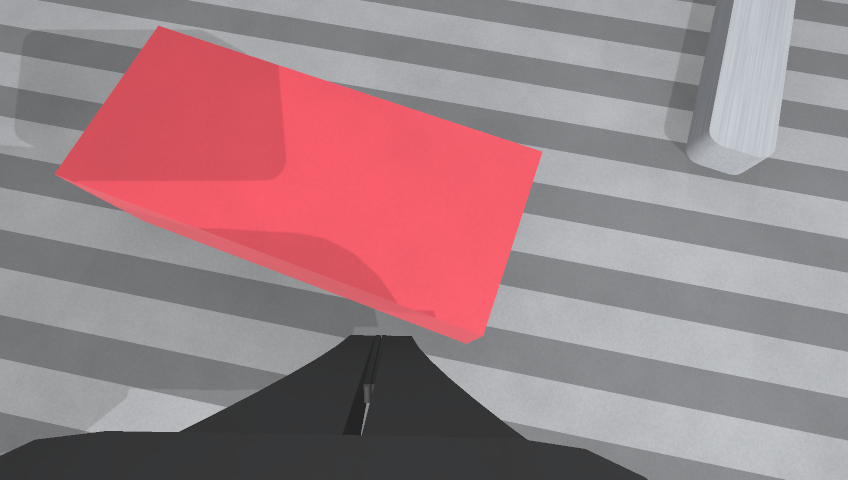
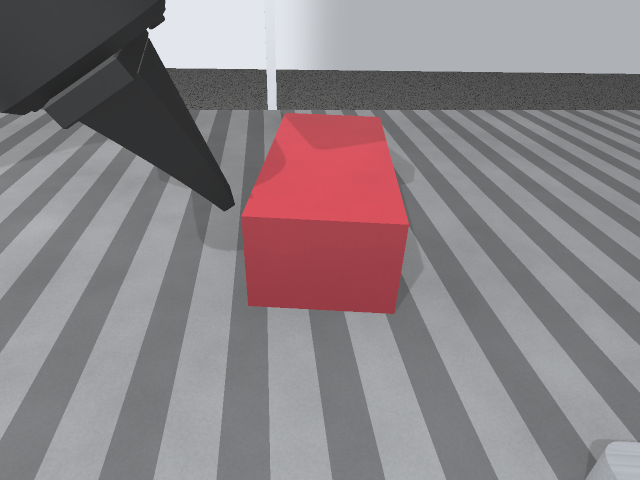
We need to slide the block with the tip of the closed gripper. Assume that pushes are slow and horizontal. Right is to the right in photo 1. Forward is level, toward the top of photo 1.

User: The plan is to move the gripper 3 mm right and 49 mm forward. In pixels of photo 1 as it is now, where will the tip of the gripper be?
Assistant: (397, 170)

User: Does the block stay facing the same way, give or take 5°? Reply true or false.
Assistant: false
